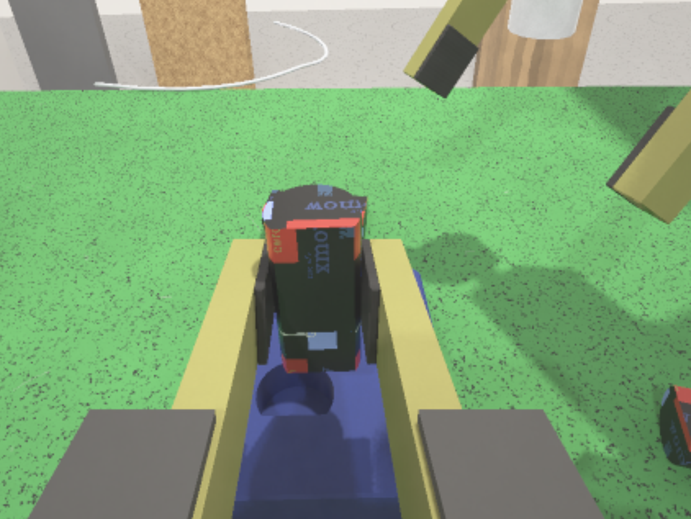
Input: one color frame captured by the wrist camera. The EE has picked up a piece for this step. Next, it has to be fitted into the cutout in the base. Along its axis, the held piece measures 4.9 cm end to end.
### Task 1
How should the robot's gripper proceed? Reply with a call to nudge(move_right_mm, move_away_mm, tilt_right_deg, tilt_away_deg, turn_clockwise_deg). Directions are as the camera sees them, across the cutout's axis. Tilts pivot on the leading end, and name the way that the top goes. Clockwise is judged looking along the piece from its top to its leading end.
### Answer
nudge(-8.8, 4.2, 0, 0, 0)
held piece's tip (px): (321, 352)
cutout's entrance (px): (295, 393)
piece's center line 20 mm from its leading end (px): (318, 302)
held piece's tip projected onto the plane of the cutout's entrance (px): (324, 402)
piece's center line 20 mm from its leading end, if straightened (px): (318, 302)
